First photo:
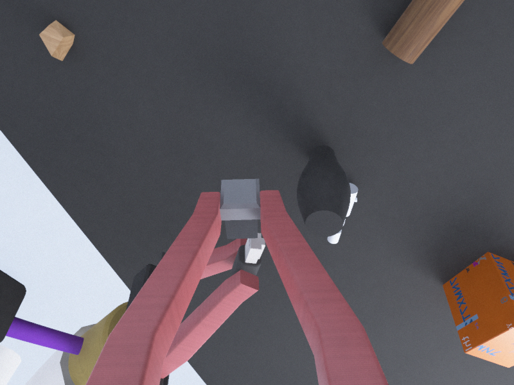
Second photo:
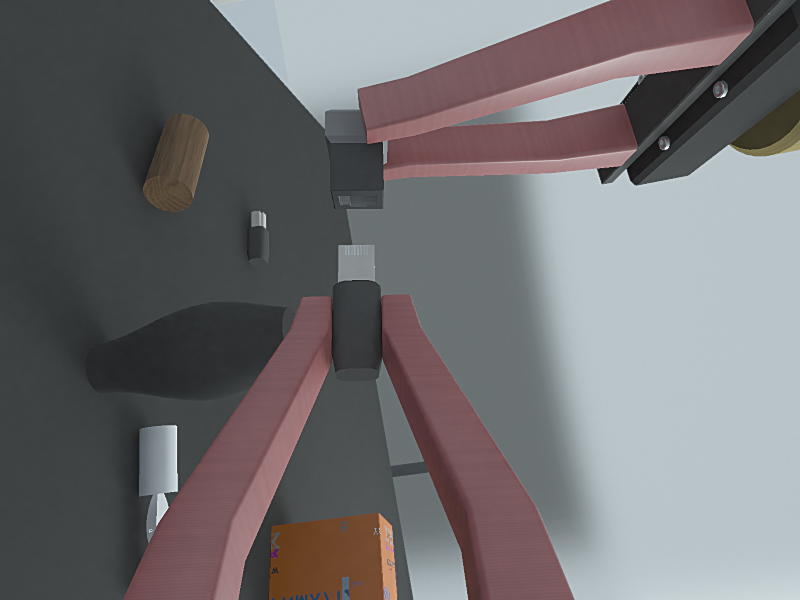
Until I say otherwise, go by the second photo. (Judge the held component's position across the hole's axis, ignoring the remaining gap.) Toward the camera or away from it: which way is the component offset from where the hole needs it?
Away

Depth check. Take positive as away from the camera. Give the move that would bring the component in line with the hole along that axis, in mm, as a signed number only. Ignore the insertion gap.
-7

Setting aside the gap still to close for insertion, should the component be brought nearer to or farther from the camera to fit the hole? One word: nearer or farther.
nearer

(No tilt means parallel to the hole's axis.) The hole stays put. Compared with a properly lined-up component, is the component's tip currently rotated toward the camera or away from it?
The tip is rotated 14° away from the camera.
